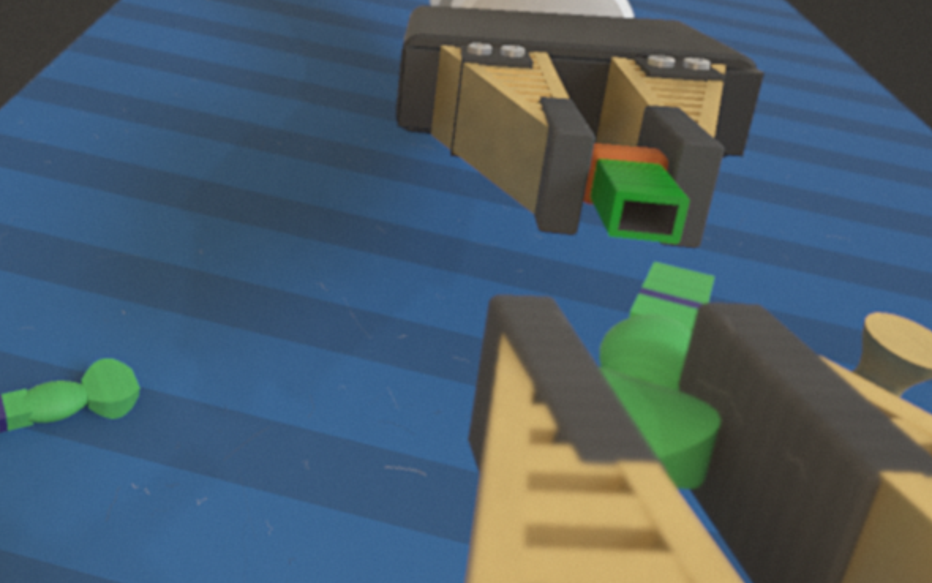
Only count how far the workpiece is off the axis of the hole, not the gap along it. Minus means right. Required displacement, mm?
2 mm

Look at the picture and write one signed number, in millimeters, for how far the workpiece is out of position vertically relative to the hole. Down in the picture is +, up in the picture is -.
+4 mm

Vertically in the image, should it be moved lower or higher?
Higher

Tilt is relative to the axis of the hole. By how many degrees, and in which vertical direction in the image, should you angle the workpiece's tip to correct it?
2° up

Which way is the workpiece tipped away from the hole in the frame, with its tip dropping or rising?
dropping

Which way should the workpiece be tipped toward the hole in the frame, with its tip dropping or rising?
rising

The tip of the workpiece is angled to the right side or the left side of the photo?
It is angled to the right side.

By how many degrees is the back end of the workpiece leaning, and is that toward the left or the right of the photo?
22°, toward the left.
